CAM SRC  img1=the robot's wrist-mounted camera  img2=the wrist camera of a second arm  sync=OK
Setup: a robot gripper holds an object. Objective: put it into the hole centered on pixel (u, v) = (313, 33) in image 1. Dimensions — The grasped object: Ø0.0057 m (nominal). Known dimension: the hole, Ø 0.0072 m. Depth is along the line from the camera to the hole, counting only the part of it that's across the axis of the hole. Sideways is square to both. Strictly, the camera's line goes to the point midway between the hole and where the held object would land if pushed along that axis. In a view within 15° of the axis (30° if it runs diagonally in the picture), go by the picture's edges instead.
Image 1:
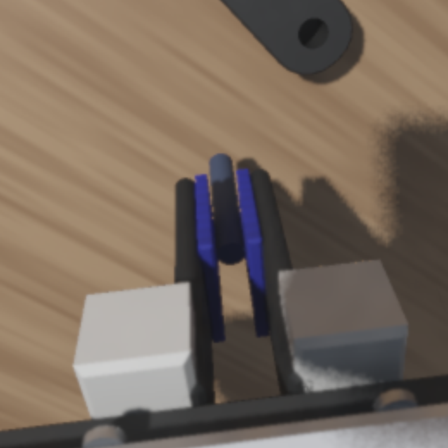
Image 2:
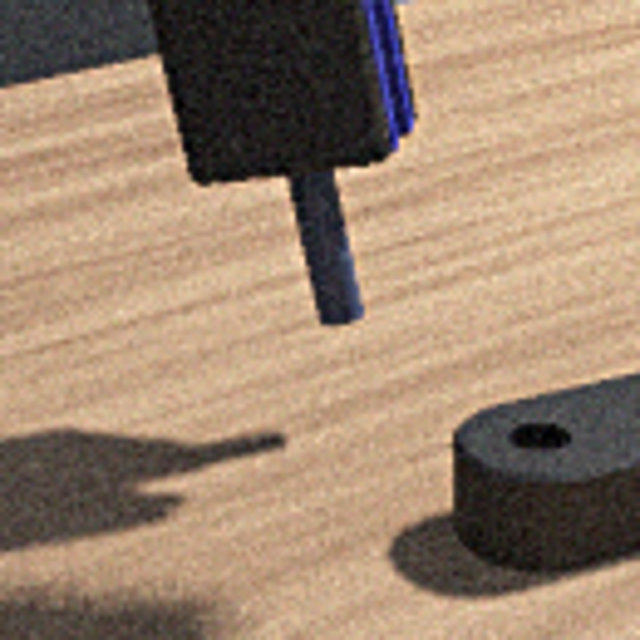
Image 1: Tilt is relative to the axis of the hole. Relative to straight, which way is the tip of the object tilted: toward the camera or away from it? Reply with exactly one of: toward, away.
toward

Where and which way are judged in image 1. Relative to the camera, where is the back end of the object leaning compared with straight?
Away from the camera

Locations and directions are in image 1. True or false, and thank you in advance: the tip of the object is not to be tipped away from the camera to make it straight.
False

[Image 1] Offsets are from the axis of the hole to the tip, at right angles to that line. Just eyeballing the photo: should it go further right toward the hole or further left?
It should go further right.

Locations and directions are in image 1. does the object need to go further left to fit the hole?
no

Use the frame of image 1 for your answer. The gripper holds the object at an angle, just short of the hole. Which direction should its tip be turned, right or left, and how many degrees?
Left, 7 degrees

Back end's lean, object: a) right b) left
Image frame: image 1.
b

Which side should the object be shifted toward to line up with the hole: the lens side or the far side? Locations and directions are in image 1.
the lens side
